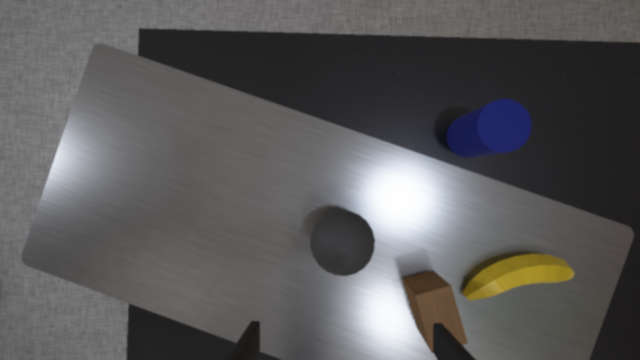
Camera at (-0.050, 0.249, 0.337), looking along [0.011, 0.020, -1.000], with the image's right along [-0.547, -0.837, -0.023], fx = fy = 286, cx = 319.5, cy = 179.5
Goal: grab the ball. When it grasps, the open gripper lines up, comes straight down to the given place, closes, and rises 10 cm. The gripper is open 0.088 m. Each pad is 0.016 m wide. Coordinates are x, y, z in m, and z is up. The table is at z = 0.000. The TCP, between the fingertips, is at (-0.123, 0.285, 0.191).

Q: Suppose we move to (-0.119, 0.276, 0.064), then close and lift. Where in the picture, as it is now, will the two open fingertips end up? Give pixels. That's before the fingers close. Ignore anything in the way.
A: (295, 255) and (388, 256)

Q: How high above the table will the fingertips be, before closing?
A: 0.064 m

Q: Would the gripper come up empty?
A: Yes
